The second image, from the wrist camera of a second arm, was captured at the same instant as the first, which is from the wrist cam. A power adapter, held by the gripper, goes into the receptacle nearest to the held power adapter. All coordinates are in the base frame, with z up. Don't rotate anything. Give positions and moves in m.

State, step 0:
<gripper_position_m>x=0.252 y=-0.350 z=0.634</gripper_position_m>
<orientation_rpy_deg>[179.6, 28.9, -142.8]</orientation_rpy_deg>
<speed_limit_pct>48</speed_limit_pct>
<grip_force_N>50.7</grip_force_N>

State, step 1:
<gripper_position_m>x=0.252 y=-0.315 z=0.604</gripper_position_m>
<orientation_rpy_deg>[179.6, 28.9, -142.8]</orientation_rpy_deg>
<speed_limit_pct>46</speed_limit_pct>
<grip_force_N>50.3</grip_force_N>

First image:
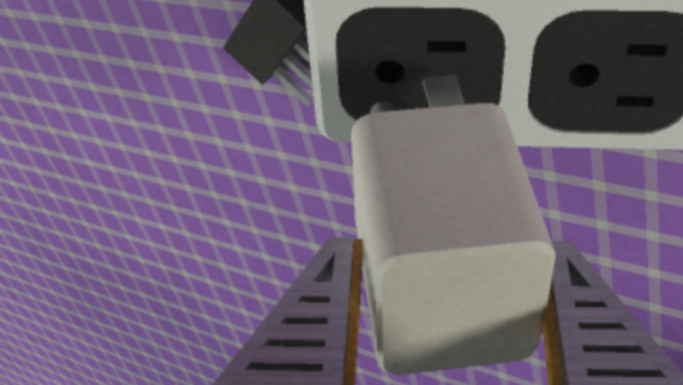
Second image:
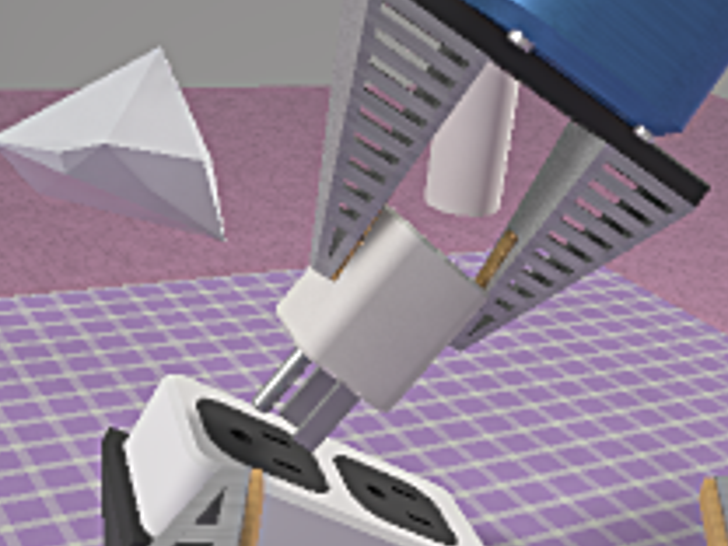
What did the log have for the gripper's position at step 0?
x=0.252 y=-0.350 z=0.634
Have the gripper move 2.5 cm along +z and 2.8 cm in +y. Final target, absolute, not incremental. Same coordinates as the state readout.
x=0.252 y=-0.287 z=0.629
